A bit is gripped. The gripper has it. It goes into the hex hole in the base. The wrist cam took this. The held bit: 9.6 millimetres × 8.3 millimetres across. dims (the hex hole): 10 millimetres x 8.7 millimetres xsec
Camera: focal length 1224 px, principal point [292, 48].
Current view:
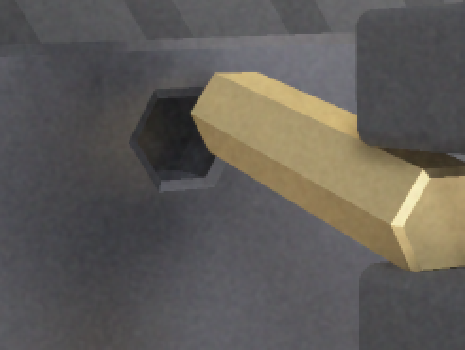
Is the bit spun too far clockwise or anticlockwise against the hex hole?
clockwise
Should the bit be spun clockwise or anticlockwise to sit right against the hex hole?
anticlockwise
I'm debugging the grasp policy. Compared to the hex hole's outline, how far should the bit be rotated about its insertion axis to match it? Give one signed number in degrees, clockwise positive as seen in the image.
-2°
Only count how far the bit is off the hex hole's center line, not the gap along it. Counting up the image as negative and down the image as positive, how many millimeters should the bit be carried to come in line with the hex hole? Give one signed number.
+3.5 mm
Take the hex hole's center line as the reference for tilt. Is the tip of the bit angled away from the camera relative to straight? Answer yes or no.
no
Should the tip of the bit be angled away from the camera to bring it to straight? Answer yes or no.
yes
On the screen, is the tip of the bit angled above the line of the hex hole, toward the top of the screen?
Yes
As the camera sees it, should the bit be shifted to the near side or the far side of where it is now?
the near side
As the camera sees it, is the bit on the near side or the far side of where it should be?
the far side
